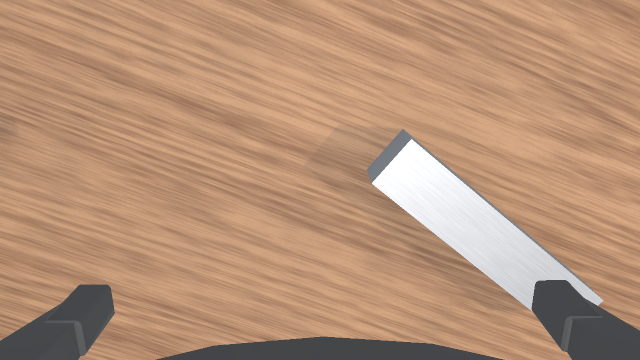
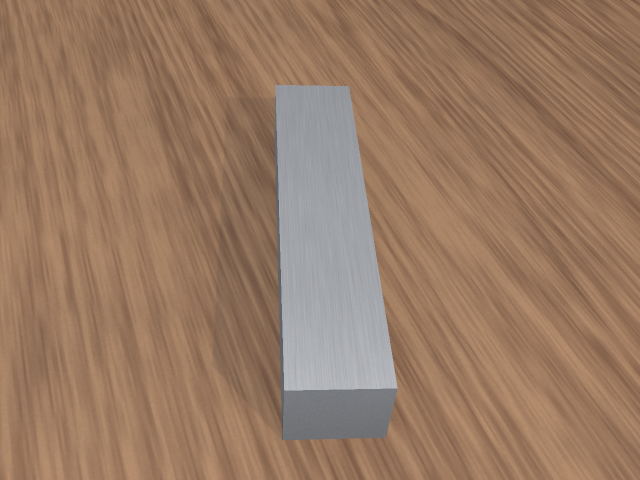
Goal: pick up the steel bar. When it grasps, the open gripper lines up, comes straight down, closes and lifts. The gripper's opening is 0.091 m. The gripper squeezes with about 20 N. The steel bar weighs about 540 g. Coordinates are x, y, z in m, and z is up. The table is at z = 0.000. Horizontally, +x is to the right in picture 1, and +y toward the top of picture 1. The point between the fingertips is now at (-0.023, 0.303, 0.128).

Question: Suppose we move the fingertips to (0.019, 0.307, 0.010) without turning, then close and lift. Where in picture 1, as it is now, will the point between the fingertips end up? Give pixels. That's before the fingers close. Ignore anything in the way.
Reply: (414, 146)

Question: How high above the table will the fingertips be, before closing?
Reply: 0.010 m

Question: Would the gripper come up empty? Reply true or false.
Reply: true

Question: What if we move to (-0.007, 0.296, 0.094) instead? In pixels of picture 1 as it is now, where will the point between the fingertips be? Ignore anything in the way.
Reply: (376, 253)

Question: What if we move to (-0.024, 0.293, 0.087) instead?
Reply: (320, 253)
